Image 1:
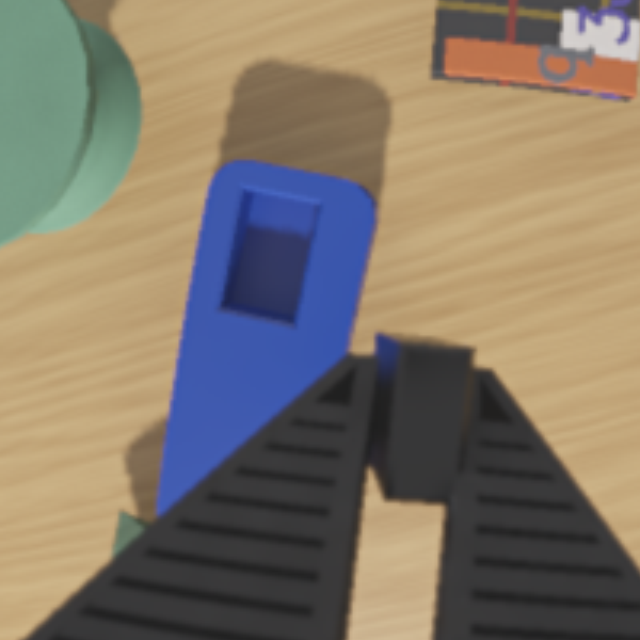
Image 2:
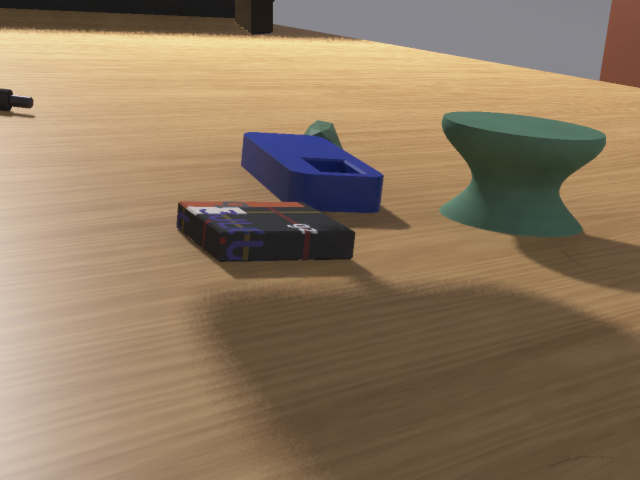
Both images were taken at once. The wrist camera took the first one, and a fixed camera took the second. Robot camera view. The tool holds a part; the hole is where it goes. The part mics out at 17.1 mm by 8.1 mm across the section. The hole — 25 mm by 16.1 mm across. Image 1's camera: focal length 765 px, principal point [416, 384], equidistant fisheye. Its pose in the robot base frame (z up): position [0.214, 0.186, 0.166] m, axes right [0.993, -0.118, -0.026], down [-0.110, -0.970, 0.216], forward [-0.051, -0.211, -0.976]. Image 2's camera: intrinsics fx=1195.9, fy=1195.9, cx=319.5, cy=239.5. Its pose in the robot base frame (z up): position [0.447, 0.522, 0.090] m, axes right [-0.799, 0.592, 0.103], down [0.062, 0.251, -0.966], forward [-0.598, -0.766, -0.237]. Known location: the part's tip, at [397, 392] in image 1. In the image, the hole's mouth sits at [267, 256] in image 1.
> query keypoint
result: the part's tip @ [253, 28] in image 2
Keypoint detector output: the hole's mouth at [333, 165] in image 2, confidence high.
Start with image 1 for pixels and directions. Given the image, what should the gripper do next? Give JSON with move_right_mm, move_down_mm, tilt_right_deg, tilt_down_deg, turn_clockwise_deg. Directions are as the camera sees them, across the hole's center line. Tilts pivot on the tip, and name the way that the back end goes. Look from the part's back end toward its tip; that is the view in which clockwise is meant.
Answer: {"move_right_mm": -28.6, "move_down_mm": -17.3, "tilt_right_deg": -9, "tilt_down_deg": 7, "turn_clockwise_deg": 7}
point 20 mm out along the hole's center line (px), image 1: [243, 262]
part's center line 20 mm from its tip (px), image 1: [416, 412]
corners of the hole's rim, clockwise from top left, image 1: [242, 188], [318, 204], [293, 324], [219, 307]
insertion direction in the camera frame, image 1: [0.03, -0.22, 0.98]
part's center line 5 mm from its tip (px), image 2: [253, 15]
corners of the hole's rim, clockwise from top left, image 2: [302, 157], [343, 159], [364, 173], [322, 171]
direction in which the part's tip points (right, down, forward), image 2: [-0.02, 0.91, 0.41]
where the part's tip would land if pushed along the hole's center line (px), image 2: [242, 155]
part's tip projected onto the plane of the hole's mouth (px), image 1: [408, 341]
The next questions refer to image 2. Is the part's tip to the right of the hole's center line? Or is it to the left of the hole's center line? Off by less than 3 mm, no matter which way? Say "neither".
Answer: left
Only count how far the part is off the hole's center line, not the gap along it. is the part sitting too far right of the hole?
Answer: no
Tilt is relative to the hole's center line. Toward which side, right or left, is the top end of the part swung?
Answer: left
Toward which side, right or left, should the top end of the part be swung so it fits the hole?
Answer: right
